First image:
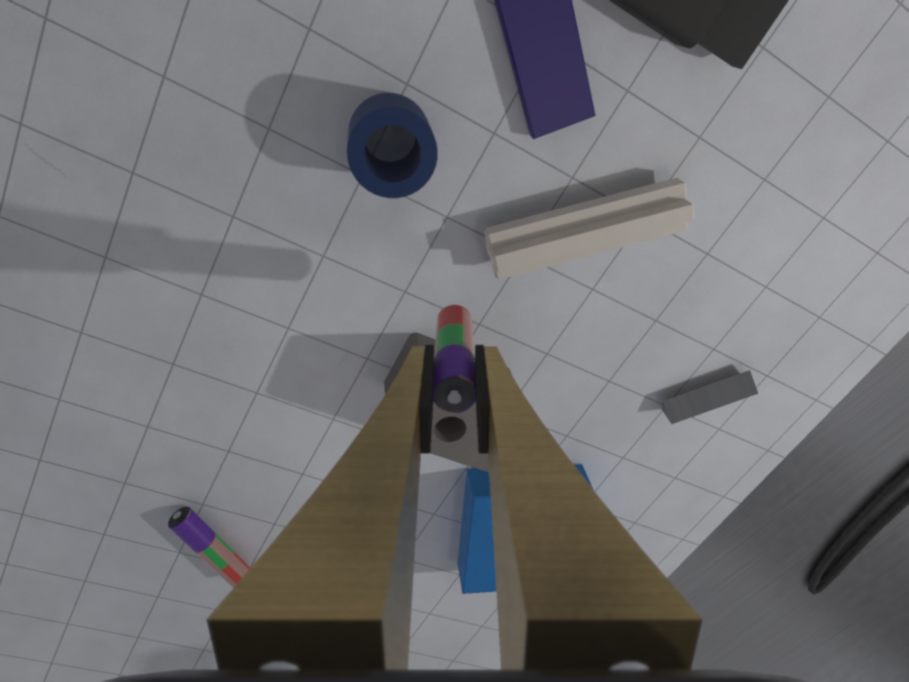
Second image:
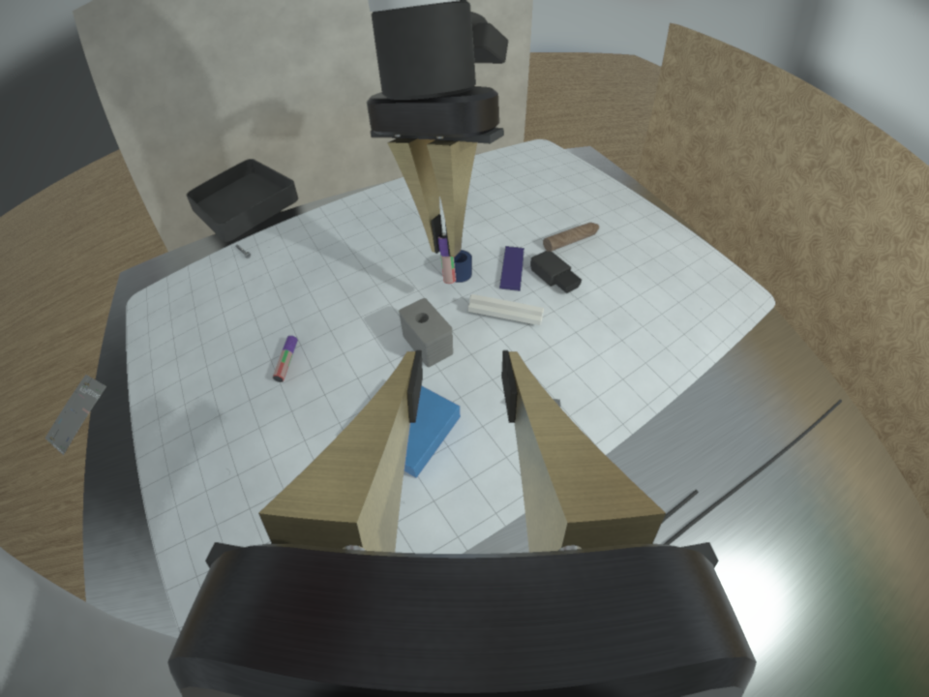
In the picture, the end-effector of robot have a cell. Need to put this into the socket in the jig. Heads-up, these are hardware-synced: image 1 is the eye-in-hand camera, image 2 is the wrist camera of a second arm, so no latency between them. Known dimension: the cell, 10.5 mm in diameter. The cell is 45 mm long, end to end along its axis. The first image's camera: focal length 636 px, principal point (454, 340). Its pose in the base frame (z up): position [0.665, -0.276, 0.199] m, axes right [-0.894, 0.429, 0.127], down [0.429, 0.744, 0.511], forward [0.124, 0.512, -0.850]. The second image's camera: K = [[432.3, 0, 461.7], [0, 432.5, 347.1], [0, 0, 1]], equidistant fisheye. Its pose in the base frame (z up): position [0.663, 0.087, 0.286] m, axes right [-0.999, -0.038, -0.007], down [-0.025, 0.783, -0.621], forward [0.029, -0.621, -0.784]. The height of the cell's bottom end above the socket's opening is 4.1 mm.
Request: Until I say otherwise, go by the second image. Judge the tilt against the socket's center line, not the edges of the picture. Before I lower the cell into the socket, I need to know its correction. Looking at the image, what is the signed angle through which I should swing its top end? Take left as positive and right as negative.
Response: -3°
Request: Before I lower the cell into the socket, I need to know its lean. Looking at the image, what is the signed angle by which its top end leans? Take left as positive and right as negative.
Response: 3°
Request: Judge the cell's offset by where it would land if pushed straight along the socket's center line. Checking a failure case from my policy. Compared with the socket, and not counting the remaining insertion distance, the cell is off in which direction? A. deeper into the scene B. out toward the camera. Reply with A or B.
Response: A
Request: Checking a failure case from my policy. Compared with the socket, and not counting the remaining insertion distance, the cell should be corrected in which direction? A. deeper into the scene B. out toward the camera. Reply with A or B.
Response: B
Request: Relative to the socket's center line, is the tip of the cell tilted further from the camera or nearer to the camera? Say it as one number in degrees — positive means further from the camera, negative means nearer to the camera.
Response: -9
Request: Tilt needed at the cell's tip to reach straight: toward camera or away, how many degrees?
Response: Away, 9°
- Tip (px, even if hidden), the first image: (454, 320)
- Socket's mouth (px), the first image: (450, 429)
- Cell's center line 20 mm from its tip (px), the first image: (454, 350)
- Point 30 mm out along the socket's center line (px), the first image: (462, 492)
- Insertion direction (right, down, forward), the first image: [-0.13, -0.51, 0.85]
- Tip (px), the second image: (449, 280)
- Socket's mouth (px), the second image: (421, 317)
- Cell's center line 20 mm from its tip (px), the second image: (447, 260)
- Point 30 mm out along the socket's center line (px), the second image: (418, 290)
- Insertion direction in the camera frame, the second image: [0.01, 0.62, 0.78]
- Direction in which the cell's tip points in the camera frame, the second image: [0.07, 0.73, 0.68]
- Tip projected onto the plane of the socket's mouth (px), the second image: (449, 284)
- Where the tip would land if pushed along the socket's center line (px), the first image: (452, 313)
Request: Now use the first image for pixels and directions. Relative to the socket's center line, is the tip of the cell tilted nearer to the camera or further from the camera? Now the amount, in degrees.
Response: 7° further
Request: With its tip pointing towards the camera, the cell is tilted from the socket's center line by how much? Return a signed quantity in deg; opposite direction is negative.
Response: -7
